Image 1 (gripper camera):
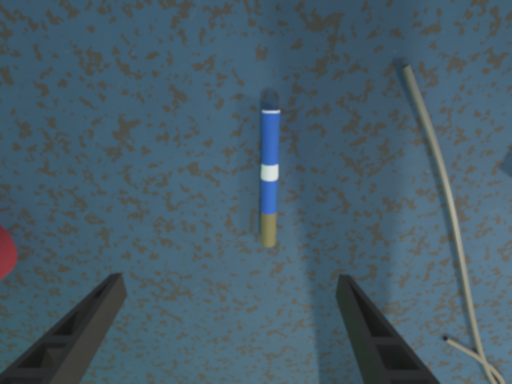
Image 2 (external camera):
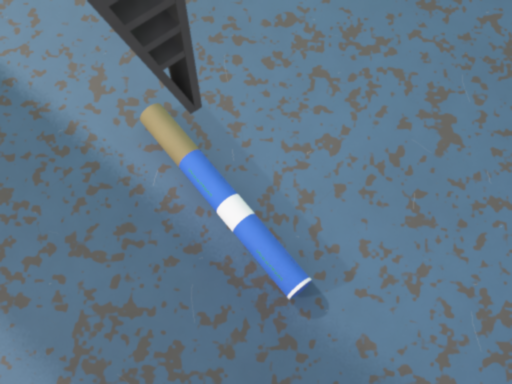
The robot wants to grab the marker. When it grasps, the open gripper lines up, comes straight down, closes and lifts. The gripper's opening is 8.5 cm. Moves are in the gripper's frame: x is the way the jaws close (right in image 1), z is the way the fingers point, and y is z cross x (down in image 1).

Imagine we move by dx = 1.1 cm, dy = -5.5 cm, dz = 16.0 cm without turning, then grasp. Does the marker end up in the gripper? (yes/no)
no

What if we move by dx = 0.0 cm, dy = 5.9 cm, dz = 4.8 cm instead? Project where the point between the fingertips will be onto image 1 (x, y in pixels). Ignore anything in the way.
(240, 299)

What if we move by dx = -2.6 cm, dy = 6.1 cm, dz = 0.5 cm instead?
(185, 369)

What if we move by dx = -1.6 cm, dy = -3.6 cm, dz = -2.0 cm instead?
(164, 237)

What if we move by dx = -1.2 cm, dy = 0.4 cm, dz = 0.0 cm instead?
(201, 291)

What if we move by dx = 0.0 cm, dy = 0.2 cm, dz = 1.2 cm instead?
(233, 269)

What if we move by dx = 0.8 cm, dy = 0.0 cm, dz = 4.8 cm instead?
(253, 221)

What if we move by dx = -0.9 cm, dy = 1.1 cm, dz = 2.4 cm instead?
(217, 265)
